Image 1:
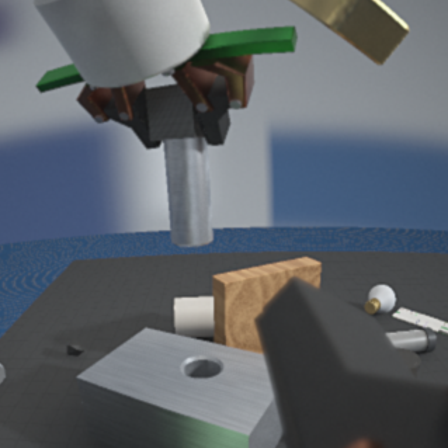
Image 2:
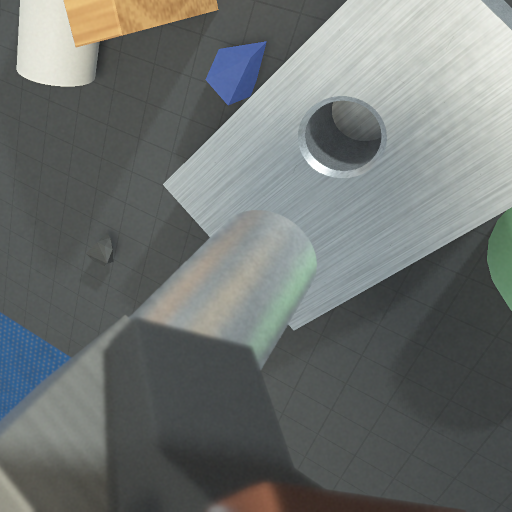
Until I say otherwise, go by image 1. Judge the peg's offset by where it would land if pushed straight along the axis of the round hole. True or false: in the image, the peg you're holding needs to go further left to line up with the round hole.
False
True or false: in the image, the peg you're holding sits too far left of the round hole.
True
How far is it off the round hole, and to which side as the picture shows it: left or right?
2.3 mm to the left
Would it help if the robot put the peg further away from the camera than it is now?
Yes
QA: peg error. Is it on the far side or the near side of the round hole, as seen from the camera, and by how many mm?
Near side, 3.9 mm
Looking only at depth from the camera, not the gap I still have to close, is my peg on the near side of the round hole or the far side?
It's on the near side.
